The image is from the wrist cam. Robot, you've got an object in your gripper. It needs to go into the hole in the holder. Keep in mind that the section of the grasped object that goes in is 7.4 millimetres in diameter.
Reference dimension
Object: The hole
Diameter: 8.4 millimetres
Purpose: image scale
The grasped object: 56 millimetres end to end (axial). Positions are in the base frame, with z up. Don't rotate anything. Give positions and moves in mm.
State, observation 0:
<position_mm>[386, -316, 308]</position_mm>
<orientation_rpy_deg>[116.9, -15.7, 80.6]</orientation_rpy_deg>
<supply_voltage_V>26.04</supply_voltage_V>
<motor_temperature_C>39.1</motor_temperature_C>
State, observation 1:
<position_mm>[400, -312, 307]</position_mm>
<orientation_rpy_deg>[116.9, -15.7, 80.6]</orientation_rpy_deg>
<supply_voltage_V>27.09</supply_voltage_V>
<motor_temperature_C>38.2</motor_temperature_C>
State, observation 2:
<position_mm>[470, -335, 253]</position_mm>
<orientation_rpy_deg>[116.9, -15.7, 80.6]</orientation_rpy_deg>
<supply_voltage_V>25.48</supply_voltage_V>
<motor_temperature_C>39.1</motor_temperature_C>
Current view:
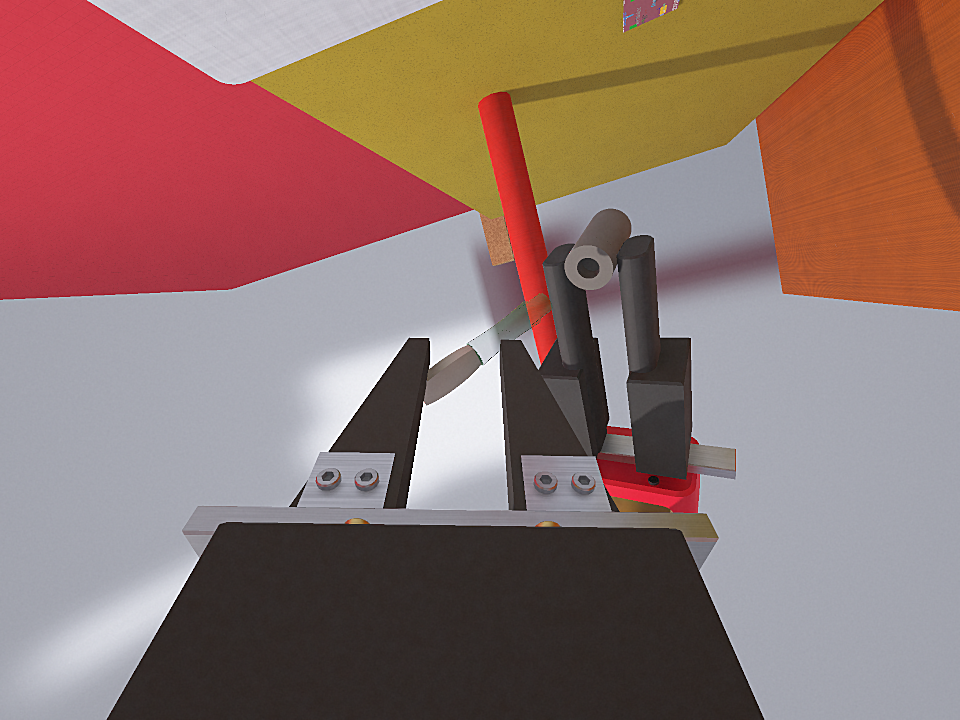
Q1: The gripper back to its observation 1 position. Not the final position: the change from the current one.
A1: [-70, 23, 54]
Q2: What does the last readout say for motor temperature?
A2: 39.1 C
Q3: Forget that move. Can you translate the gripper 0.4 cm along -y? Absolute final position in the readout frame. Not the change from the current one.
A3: [470, -339, 253]
